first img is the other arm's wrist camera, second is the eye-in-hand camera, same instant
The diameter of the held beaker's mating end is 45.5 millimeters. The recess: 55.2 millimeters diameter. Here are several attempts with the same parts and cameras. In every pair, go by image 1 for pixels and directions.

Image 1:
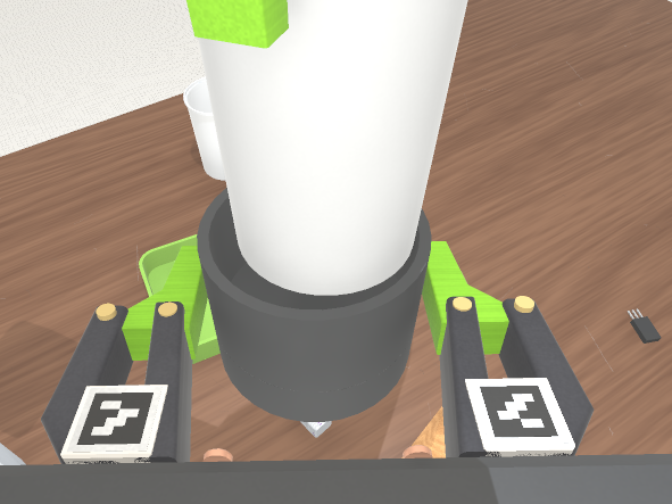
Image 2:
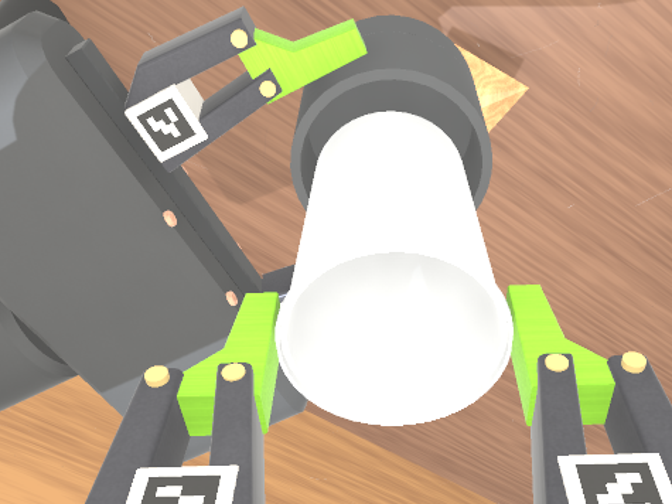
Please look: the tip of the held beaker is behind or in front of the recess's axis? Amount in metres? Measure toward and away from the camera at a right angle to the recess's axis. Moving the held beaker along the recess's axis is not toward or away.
In front, 0.002 m

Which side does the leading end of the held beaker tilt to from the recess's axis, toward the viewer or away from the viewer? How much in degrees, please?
0°

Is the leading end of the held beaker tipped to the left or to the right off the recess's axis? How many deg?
0°
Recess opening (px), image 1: (314, 228)
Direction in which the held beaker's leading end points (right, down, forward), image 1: [0.01, 0.69, 0.73]

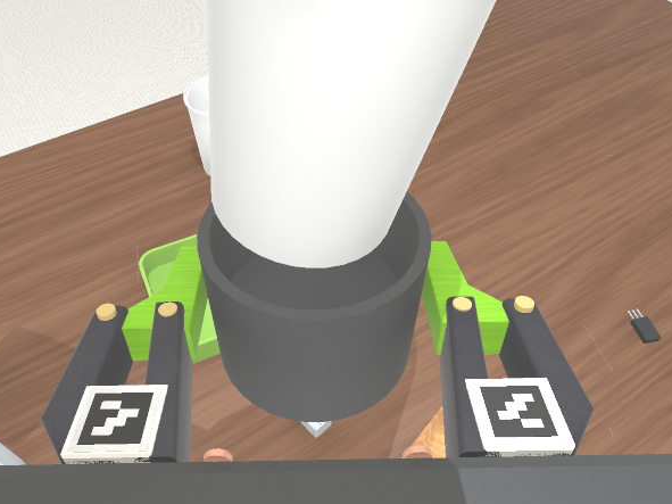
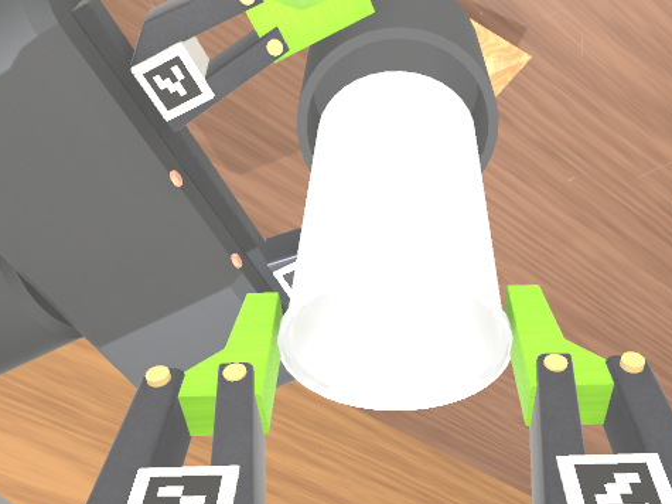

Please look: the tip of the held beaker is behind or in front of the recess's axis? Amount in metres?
0.000 m

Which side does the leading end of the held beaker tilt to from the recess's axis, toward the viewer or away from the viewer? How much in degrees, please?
Away, 6°

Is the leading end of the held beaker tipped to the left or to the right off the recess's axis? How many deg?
Left, 10°
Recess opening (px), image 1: (314, 228)
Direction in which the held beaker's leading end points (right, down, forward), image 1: [-0.16, 0.60, 0.78]

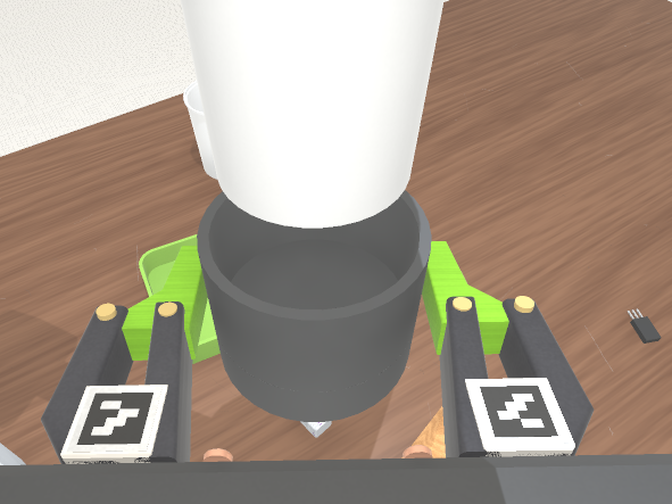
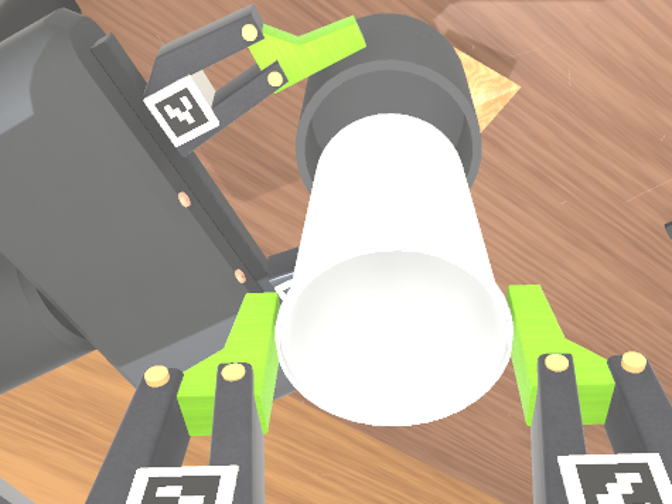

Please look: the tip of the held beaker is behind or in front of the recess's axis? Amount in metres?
0.000 m

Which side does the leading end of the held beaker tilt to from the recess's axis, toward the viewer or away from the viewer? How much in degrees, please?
0°

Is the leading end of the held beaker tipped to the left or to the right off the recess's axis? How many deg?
0°
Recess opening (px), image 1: (314, 228)
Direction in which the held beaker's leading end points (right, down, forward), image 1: [0.01, 0.69, 0.73]

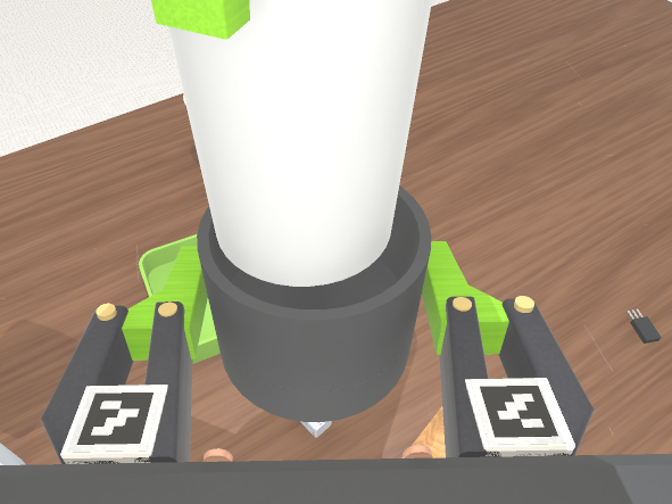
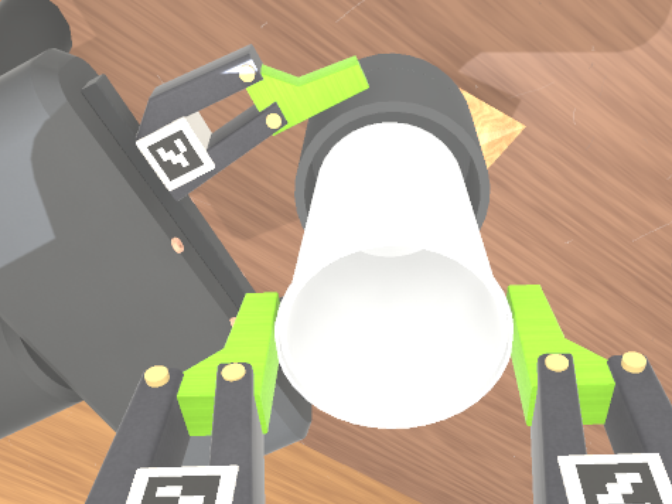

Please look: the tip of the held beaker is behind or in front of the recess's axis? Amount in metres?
0.000 m

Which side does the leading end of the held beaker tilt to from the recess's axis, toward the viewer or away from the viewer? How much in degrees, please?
0°

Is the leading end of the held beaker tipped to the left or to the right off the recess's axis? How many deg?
0°
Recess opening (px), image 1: (314, 228)
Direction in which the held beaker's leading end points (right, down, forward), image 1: [0.01, 0.69, 0.73]

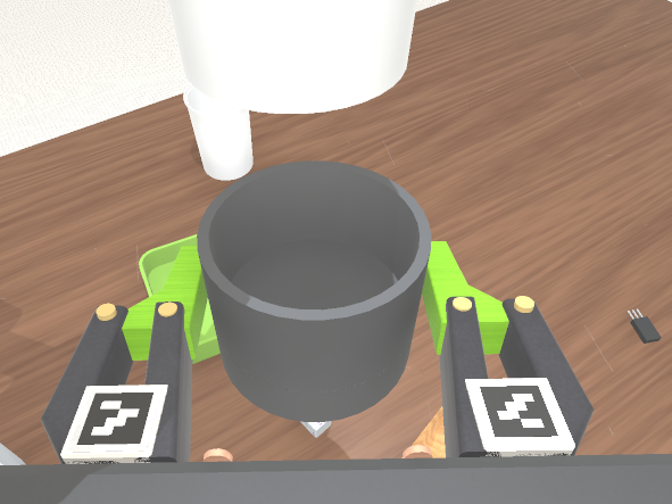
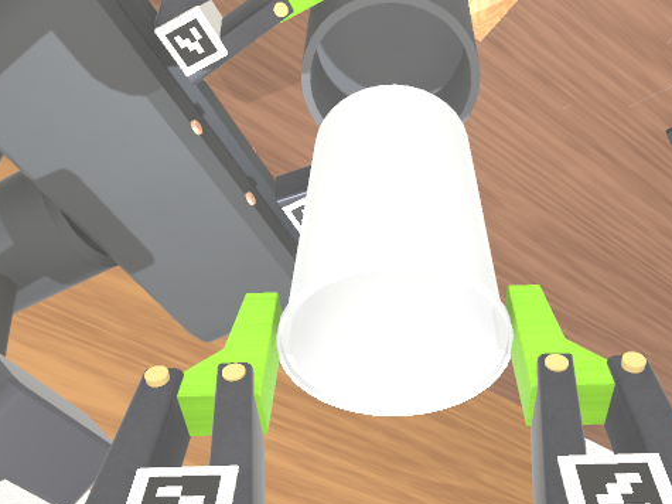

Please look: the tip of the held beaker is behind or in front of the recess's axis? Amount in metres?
Behind, 0.002 m

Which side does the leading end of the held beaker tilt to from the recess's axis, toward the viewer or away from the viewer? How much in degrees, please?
0°

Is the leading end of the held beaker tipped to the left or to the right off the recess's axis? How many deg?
0°
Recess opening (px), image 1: (314, 228)
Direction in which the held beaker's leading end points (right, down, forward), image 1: [0.01, 0.69, 0.73]

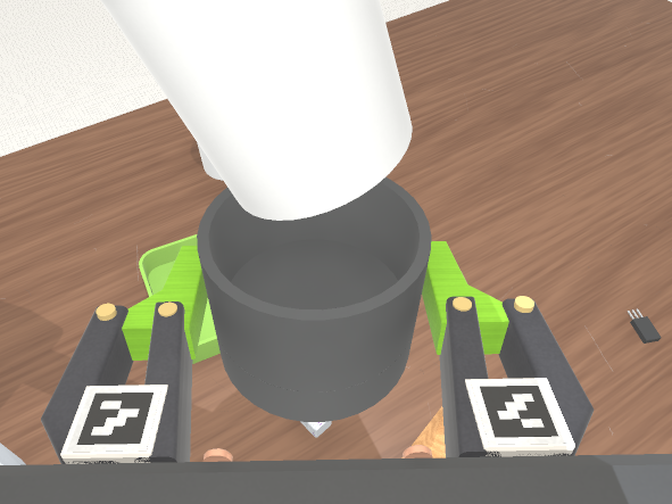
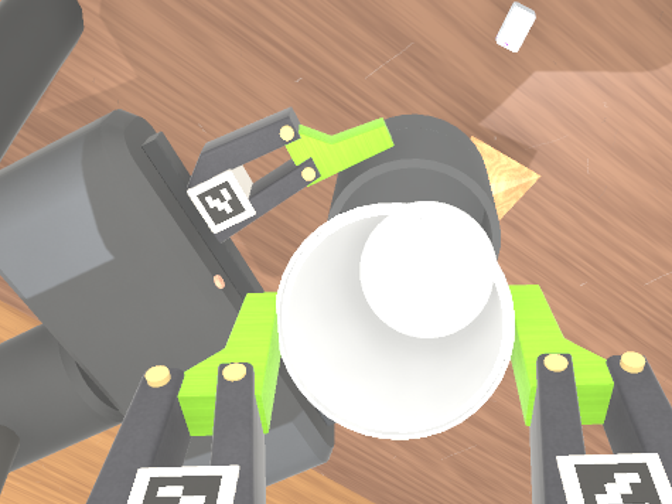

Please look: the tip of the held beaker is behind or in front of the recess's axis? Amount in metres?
Behind, 0.004 m

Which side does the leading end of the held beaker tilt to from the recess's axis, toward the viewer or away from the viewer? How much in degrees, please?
Toward, 1°

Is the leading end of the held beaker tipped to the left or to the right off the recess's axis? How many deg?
Right, 21°
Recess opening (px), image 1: (314, 228)
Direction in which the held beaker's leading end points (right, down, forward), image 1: [0.37, 0.65, 0.66]
